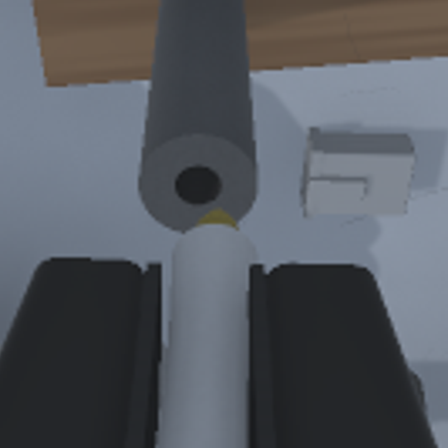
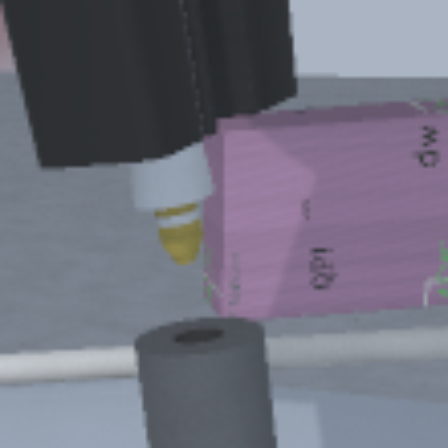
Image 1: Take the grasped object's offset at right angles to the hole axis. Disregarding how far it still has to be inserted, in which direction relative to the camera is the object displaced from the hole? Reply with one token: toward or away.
toward

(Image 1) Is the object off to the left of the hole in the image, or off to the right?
It's off to the right.

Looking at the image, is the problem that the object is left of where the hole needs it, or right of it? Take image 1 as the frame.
It's right of it.

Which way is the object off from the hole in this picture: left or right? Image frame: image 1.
right

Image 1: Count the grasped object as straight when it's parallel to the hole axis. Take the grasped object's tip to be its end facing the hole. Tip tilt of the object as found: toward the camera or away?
As found, the tip is tilted 3° away from the camera.

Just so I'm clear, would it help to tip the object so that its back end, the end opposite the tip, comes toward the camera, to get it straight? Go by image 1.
No

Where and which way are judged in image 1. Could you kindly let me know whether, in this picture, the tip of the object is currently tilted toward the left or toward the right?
The tip is tilted toward the right.

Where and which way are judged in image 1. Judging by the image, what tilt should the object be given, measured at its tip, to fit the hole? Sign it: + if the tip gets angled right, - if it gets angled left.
-3°
